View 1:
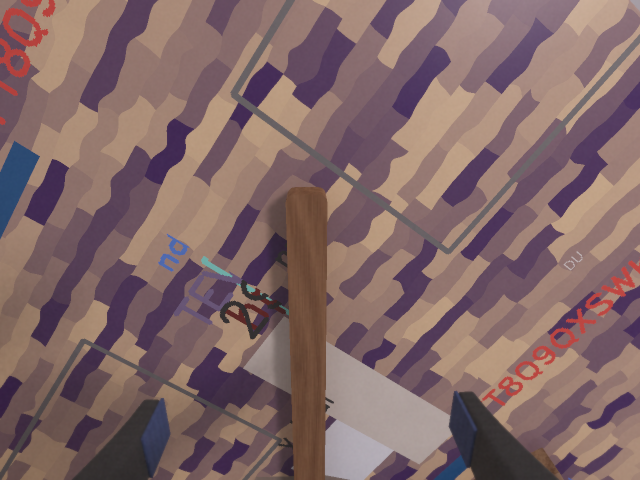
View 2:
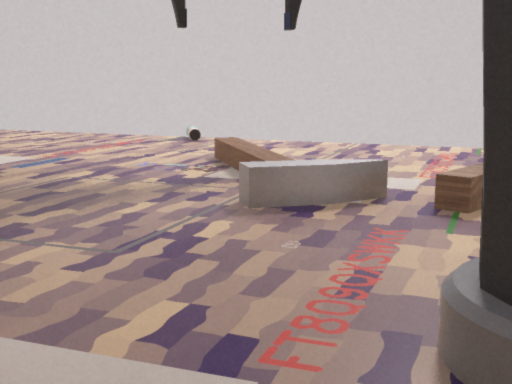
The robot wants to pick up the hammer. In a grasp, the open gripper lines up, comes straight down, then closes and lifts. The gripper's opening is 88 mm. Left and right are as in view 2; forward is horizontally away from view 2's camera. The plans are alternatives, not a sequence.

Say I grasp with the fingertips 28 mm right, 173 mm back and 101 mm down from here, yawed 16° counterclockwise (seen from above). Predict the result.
It's held firmly, and lifts cleanly.

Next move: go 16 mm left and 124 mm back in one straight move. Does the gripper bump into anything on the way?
No.

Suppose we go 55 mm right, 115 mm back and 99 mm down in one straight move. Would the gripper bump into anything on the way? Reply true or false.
false
